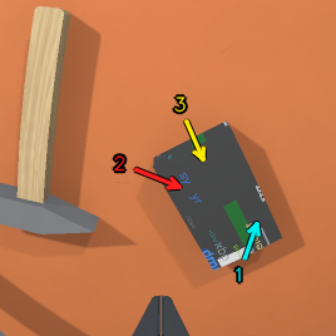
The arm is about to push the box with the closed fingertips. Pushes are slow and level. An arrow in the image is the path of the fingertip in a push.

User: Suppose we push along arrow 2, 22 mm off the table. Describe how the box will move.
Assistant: It slides, and turns clockwise by about 10° (seen from above).
